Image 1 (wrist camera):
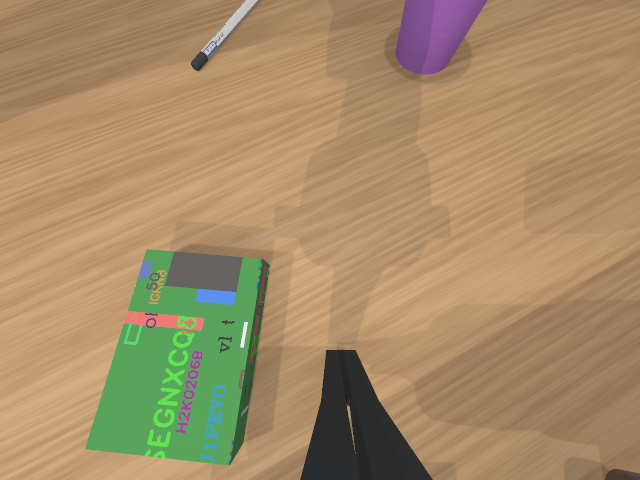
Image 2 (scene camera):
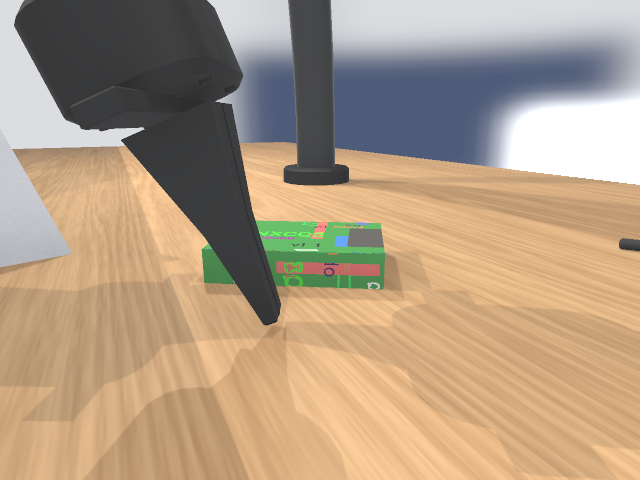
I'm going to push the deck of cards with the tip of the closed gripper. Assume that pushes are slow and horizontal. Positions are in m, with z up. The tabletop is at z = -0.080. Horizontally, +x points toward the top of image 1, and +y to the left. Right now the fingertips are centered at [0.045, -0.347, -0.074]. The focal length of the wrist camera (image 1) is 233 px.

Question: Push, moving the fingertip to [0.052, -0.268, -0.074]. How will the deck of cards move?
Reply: It slides along with almost no turn.

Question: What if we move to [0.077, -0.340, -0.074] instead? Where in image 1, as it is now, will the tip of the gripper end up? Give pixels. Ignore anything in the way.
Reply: [327, 293]

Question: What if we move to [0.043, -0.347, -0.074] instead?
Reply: [340, 358]
